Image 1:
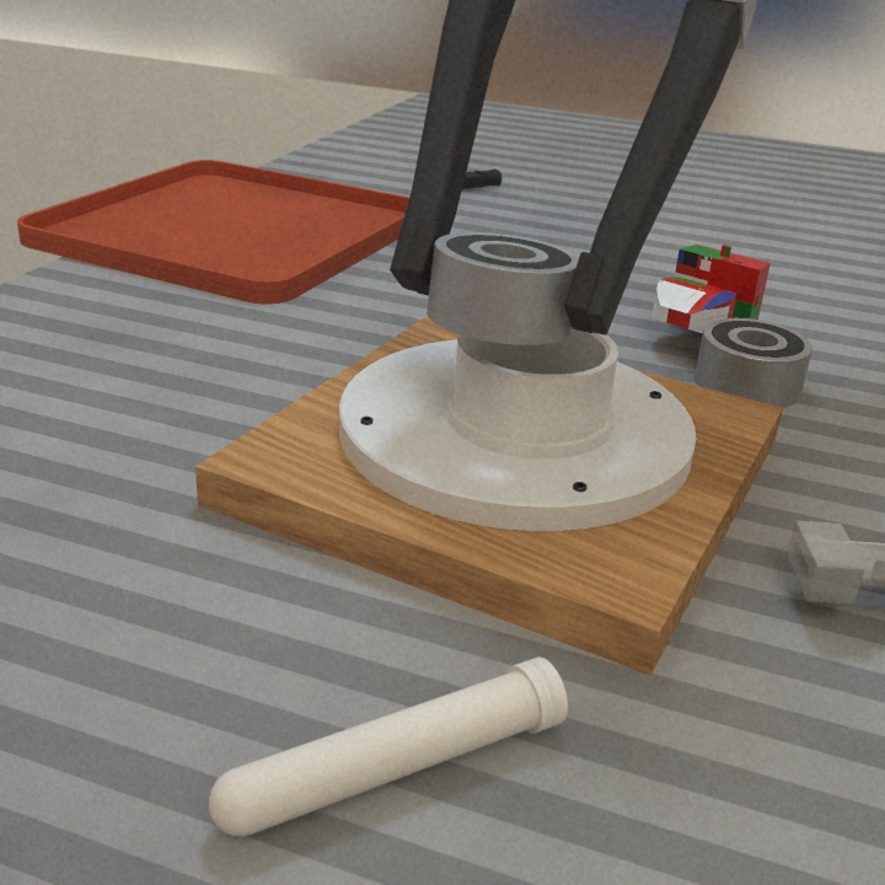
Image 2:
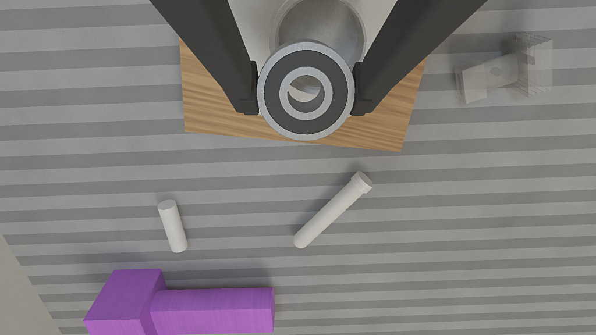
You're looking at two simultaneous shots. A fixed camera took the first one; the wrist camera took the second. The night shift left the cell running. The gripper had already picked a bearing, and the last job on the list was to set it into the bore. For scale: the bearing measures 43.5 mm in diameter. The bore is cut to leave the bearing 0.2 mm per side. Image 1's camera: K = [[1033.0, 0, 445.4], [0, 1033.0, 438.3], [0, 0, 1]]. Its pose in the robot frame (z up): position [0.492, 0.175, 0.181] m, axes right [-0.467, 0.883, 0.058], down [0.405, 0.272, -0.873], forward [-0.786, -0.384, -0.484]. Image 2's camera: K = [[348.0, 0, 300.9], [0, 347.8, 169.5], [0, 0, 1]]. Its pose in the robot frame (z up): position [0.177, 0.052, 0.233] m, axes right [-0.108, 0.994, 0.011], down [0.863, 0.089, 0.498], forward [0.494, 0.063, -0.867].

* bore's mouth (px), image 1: [537, 343]
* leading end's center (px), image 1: [498, 320]
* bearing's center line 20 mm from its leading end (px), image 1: [508, 255]
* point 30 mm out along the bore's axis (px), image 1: [547, 252]
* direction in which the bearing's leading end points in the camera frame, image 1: [-0.12, 0.91, 0.41]
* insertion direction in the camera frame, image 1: [-0.06, 0.87, 0.48]
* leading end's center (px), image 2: [304, 85]
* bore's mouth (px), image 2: [320, 44]
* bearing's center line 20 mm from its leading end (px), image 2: [305, 93]
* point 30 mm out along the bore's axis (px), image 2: [324, 58]
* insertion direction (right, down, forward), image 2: [-0.01, -0.50, 0.87]
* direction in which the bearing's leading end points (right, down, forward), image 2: [-0.03, -0.41, 0.91]
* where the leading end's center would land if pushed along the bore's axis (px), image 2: [303, 78]
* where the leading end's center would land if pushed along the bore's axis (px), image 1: [495, 357]
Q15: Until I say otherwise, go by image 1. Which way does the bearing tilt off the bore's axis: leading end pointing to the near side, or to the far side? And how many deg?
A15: near side, 5°
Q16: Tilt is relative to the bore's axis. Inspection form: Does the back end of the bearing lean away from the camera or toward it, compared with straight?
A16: The back end leans 5° away from the camera.
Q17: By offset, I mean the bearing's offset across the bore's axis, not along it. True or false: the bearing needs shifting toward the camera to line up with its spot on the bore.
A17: False
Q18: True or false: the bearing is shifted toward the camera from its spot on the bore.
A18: True
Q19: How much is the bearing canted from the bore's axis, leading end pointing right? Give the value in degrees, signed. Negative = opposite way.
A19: -3
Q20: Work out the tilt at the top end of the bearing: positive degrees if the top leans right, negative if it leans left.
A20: +3°
